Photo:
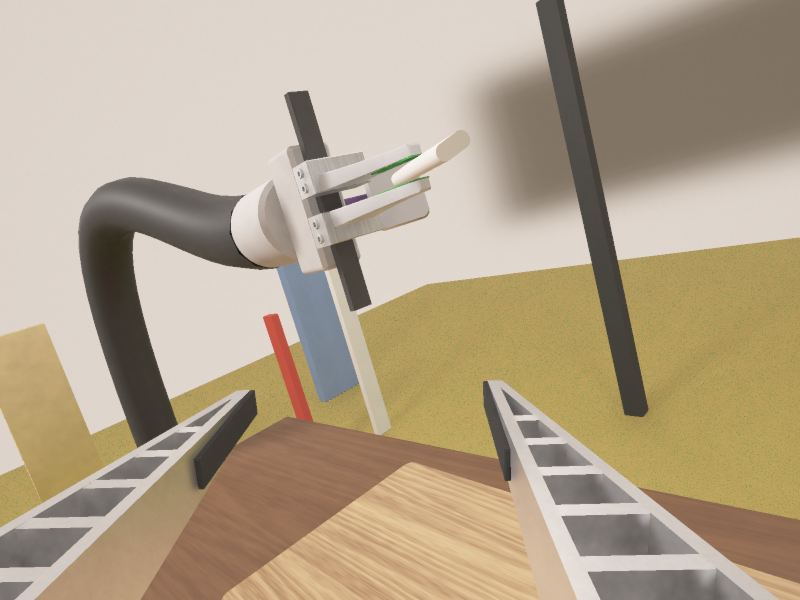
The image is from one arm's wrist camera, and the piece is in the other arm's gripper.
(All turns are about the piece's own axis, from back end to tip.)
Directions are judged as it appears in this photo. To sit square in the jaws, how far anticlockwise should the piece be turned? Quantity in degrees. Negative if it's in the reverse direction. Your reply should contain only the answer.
-20
